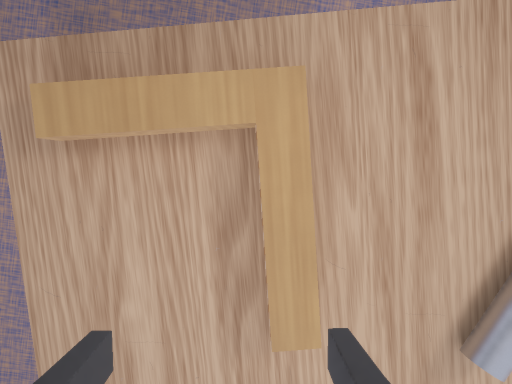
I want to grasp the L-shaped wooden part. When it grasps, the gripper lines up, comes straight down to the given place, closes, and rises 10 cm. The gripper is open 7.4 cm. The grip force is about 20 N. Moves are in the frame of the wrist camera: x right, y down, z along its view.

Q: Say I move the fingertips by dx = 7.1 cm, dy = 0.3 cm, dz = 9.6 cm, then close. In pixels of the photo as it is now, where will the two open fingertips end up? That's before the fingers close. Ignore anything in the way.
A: [290, 285] and [408, 284]

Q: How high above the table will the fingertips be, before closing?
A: 1.4 cm

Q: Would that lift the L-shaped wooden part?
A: No.

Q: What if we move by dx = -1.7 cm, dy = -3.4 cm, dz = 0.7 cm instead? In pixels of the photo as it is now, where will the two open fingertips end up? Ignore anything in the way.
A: [73, 248] and [276, 247]

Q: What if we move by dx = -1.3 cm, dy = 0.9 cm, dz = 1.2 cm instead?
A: [92, 358] and [287, 356]
